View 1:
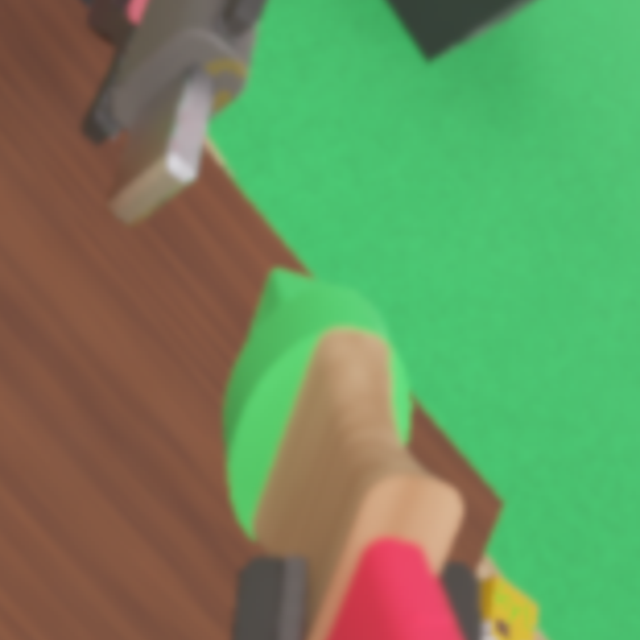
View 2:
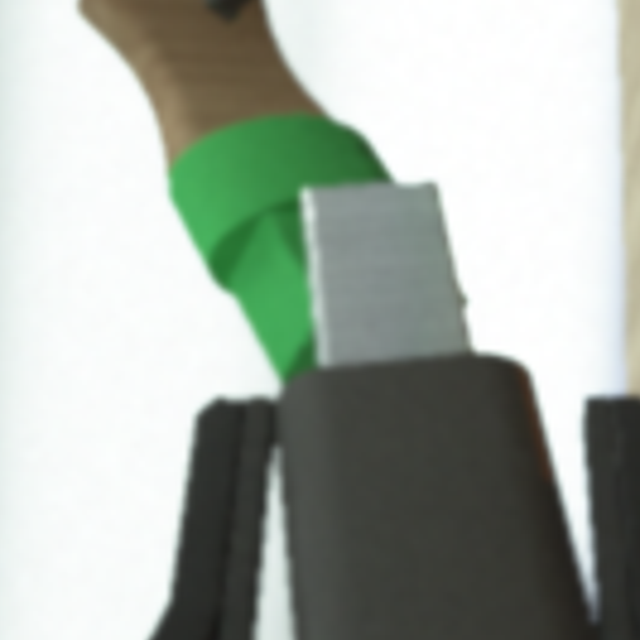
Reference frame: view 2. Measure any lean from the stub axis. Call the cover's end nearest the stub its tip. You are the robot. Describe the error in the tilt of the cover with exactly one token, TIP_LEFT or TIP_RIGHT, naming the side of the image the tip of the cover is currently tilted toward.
TIP_RIGHT

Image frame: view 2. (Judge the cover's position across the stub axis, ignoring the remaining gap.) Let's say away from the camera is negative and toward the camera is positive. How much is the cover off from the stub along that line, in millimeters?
-24.7 mm

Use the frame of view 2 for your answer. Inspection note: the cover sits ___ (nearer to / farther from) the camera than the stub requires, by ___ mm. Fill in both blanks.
Farther from, 24.7 mm

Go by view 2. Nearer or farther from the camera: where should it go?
nearer

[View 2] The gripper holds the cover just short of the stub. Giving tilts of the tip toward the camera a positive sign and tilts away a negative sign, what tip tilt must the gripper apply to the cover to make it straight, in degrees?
+9°
